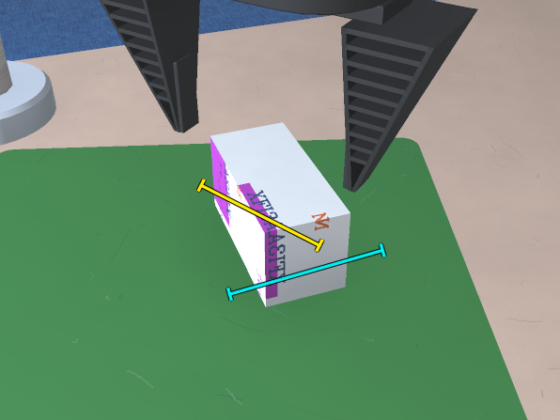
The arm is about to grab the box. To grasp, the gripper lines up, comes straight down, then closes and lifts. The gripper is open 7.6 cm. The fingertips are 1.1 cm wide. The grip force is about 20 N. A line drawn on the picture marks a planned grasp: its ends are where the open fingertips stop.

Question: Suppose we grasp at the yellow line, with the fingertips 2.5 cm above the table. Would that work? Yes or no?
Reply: No
